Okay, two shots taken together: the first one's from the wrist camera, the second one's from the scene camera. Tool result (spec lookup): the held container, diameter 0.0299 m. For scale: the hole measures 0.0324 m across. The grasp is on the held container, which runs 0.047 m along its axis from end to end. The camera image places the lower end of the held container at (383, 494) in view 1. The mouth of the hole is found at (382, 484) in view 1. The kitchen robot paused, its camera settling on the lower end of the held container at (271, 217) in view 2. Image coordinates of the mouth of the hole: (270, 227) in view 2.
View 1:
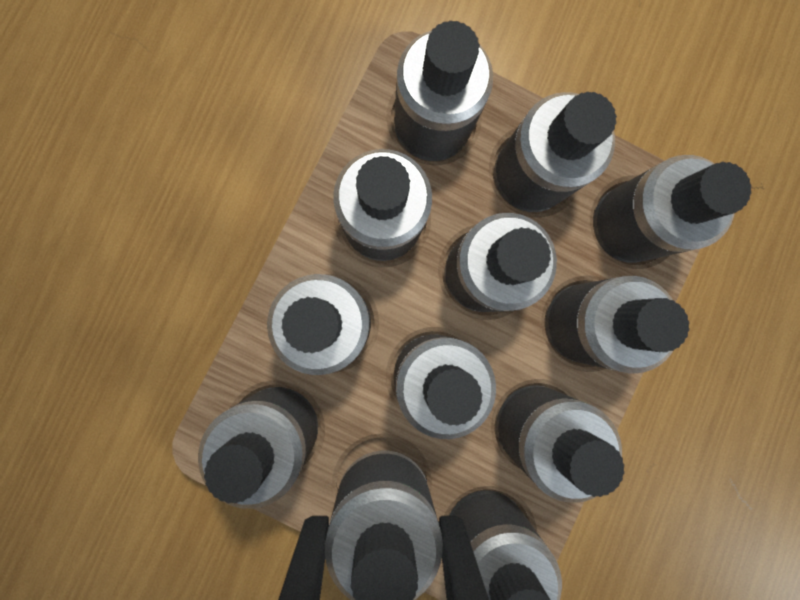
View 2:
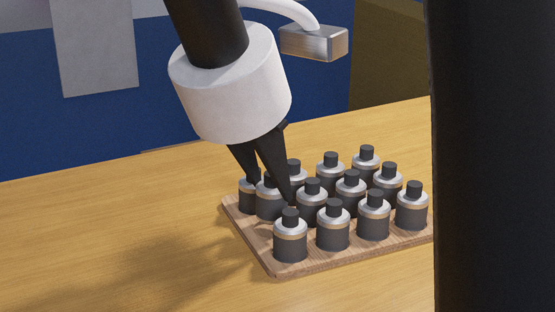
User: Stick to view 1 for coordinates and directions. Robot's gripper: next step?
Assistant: It's lined up and straight, so push it straight in.
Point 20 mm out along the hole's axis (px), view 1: (382, 509)
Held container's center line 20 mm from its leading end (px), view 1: (383, 523)
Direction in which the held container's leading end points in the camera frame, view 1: [-0.04, 0.04, 1.00]
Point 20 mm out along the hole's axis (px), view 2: (270, 209)
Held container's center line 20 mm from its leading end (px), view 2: (271, 198)
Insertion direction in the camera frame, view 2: [-0.01, 0.90, 0.45]
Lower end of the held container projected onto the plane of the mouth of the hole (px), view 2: (271, 227)
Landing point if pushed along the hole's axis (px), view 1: (383, 481)
